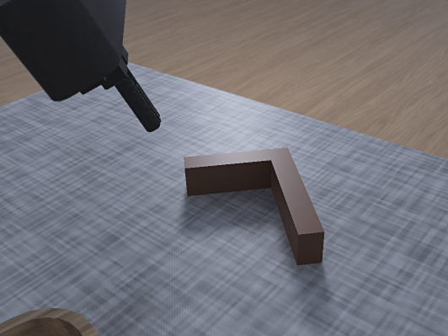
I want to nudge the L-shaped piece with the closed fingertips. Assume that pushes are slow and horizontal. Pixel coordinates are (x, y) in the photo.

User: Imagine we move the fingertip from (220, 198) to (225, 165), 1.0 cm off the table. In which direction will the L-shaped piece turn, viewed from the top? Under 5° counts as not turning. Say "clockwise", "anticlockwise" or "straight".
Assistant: clockwise
